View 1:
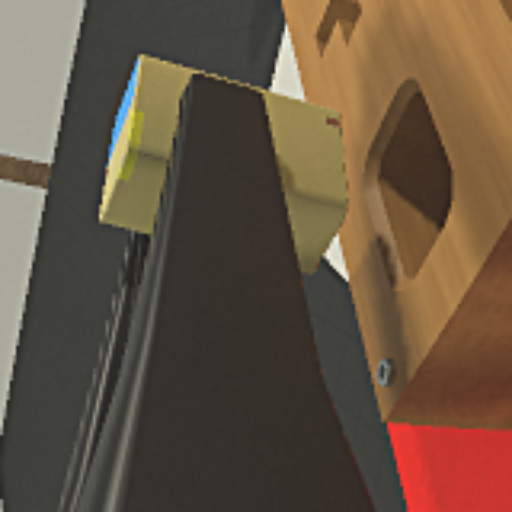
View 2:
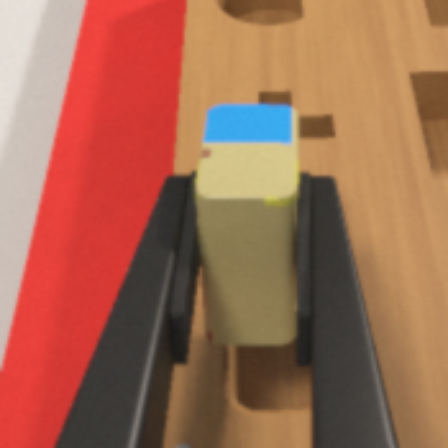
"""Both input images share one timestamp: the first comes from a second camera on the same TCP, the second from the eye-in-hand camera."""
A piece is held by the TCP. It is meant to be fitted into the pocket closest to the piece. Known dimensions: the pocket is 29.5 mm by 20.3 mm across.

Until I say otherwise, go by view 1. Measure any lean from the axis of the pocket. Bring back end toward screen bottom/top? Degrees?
Toward screen bottom, 4°

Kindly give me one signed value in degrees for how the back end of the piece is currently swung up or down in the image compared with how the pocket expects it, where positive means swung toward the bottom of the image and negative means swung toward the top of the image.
-4°

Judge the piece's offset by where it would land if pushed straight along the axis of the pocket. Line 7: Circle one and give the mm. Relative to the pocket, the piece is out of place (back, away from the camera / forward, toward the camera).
Back, away from the camera, 4.9 mm

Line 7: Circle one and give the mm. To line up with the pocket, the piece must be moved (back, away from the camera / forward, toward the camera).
Forward, toward the camera, 4.9 mm

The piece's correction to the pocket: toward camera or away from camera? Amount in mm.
Toward camera, 4.9 mm.

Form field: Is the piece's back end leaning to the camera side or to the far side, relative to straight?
The back end leans 4° to the far side.

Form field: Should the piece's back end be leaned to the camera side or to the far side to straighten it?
The back end should be leaned 4° to the camera side.

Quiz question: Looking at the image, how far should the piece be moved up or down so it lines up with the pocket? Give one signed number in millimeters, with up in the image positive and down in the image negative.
+3.5 mm
